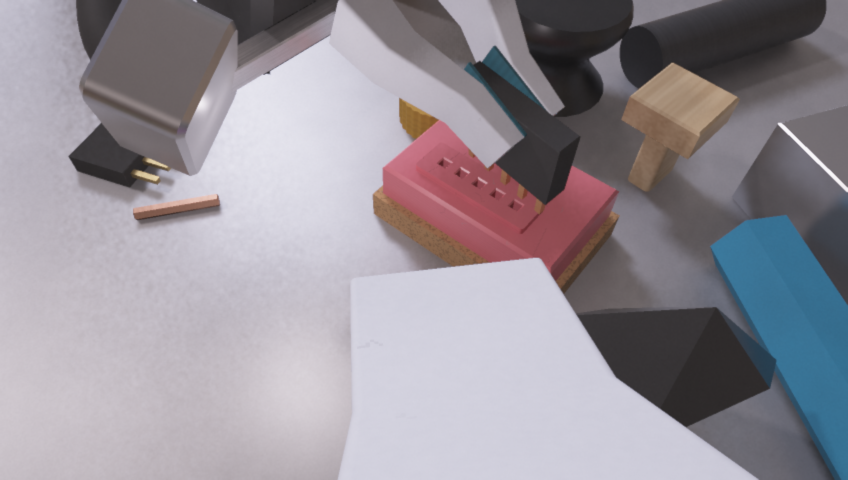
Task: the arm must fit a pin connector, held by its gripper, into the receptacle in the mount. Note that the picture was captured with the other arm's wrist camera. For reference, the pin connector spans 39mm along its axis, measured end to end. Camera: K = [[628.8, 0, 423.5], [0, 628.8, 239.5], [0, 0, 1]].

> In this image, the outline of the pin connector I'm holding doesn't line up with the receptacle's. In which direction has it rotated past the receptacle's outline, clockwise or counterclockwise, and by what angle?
Clockwise, 9°.

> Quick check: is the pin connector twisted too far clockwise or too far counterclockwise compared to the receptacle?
clockwise

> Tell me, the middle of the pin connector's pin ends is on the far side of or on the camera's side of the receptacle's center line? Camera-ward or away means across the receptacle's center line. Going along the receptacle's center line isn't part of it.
camera's side

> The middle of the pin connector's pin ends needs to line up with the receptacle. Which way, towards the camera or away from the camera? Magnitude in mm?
4.5 mm away

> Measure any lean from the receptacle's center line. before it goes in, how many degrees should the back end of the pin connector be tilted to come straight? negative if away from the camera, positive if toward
-7°

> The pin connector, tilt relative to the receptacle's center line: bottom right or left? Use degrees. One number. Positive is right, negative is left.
+1

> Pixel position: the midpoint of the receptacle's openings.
(479, 183)

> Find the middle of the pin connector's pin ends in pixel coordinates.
(505, 181)

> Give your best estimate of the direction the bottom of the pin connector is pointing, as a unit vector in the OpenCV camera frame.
[0.02, 0.50, 0.86]

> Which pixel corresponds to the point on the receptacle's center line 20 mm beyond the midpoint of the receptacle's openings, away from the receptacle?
(485, 143)

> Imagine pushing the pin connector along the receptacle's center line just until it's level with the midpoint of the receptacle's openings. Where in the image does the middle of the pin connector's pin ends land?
(502, 196)

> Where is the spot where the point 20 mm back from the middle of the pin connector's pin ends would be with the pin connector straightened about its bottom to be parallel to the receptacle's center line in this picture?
(513, 139)
